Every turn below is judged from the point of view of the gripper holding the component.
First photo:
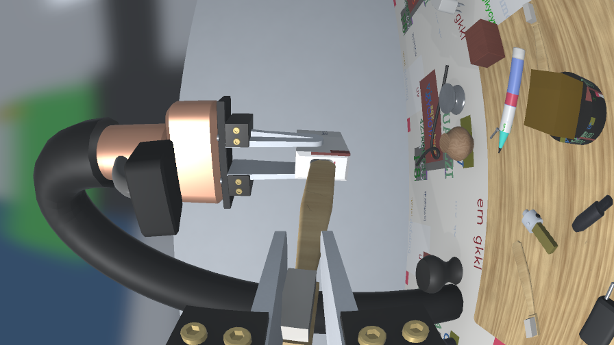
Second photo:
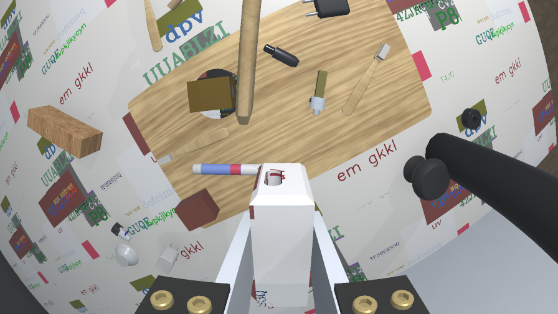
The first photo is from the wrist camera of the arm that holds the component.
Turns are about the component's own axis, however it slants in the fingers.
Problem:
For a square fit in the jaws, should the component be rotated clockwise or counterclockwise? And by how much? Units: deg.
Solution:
0°
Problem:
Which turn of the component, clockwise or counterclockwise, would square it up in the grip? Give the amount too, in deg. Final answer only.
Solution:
0°
